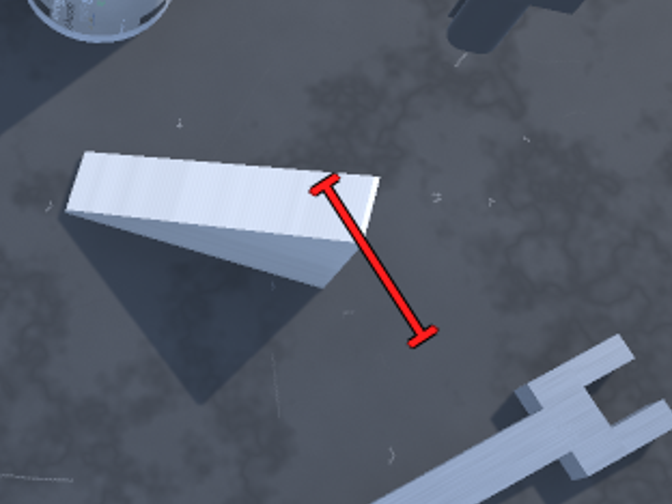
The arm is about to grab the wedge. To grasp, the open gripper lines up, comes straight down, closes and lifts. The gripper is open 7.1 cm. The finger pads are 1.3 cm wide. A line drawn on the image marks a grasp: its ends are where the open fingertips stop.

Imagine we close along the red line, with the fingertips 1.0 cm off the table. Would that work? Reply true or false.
false
